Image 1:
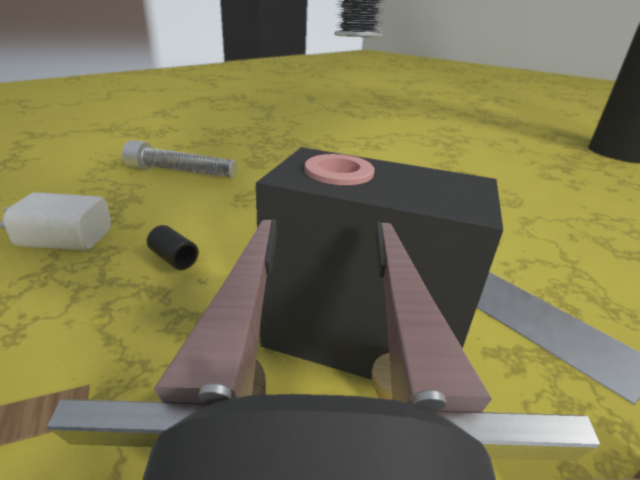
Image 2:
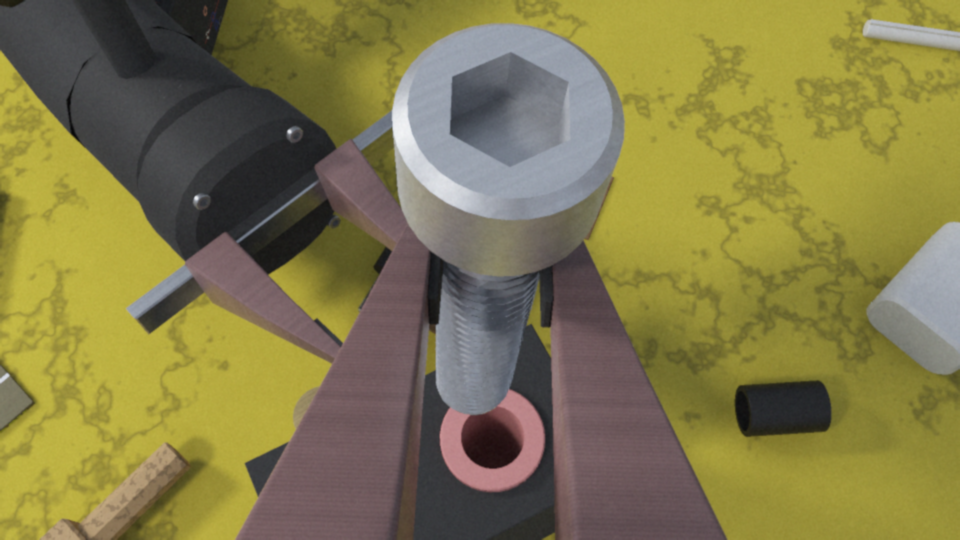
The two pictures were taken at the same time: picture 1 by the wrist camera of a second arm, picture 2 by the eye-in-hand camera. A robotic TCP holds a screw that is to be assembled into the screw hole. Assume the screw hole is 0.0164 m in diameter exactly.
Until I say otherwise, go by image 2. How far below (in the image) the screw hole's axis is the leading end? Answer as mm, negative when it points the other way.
-1.9
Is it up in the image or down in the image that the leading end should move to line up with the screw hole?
down
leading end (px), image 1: [357, 36]
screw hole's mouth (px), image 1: [339, 165]
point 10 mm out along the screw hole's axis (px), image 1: [341, 139]
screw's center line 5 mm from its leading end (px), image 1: [359, 18]
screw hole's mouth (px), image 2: [492, 436]
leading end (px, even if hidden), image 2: [472, 379]
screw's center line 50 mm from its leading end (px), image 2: [485, 289]
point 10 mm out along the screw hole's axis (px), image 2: [493, 427]
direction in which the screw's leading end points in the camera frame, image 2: [-0.05, 0.40, 0.91]
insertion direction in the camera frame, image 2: [0.00, 0.41, 0.91]
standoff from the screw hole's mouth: 44.6 mm
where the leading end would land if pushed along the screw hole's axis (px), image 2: [474, 429]
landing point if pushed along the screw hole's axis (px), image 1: [345, 169]
